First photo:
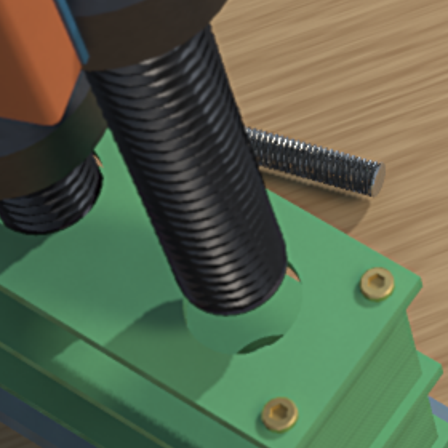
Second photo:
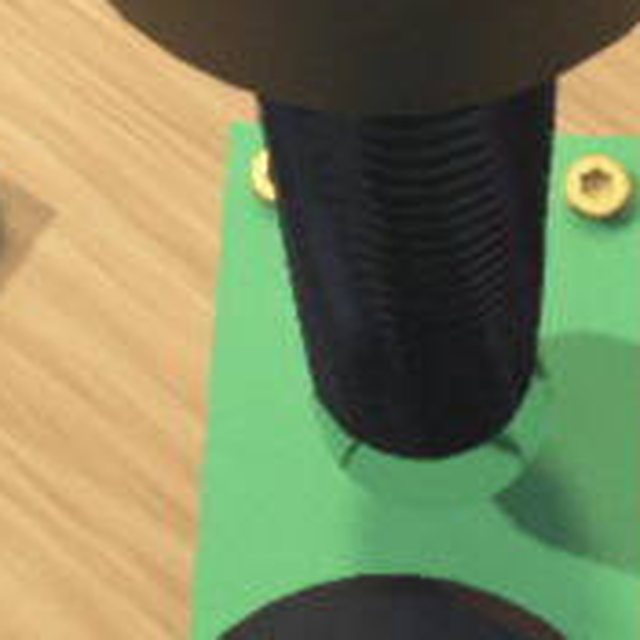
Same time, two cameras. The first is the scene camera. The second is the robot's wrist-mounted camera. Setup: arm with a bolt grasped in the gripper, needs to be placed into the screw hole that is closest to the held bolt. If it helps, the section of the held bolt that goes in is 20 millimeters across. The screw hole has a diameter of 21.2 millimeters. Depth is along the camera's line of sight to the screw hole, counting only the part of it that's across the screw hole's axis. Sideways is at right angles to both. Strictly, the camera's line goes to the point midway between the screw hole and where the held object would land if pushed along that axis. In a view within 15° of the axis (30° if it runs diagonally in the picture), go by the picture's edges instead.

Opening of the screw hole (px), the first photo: (242, 299)
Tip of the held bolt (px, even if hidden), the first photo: (232, 267)
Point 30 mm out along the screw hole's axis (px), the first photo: (213, 222)
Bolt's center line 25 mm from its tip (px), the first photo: (206, 200)
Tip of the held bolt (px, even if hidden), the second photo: (422, 349)
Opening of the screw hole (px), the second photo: (431, 389)
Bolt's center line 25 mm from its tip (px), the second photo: (415, 251)
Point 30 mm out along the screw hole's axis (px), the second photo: (424, 277)
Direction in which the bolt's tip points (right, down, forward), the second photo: [0.09, 0.49, 0.86]
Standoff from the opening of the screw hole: 11.9 mm
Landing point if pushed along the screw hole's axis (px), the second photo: (425, 390)
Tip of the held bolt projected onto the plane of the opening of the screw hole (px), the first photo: (244, 296)
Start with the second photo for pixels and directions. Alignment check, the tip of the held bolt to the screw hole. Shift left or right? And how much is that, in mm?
0.6 mm right
